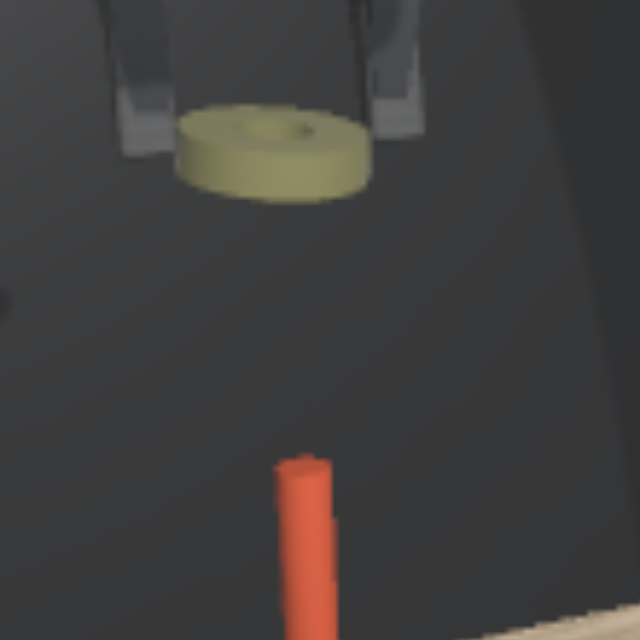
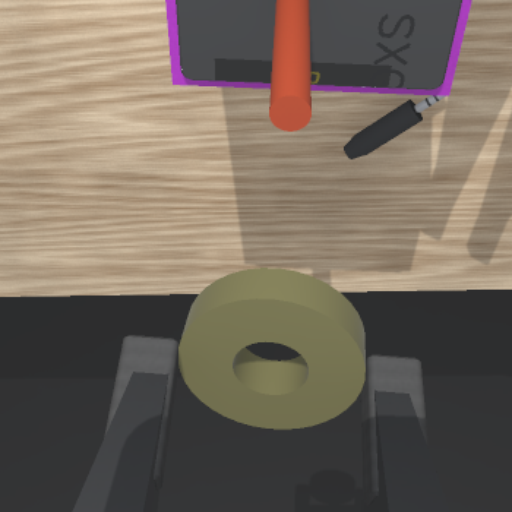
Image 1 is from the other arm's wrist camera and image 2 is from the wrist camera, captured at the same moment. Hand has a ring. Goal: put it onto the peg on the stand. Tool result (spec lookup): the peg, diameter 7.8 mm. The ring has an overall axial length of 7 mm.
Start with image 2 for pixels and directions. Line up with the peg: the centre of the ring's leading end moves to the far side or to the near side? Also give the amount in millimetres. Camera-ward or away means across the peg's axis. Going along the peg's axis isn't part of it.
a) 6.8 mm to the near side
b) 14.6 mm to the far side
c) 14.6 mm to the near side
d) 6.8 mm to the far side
c
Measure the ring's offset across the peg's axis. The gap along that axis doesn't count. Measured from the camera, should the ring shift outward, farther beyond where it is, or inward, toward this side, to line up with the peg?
Inward
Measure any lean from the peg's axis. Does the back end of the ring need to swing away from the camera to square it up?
Yes
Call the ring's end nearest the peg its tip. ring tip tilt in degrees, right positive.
4
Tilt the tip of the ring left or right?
Left
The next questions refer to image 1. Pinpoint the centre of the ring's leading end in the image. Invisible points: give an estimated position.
(271,175)
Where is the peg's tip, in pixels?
(303,466)
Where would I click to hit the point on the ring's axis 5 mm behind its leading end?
(273,141)
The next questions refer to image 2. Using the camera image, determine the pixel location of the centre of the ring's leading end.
(275,335)
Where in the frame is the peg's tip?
(290,113)
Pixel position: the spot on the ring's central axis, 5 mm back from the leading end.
(271,359)
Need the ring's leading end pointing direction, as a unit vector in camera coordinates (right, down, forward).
[0.11, -0.58, 0.81]
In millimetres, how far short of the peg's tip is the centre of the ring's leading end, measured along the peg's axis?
39.3 mm
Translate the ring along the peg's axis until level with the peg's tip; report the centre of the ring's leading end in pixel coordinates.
(280,176)
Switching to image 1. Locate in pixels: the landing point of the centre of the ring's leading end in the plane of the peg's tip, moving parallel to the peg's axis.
(285,436)
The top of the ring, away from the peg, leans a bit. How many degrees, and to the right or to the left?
6° to the right
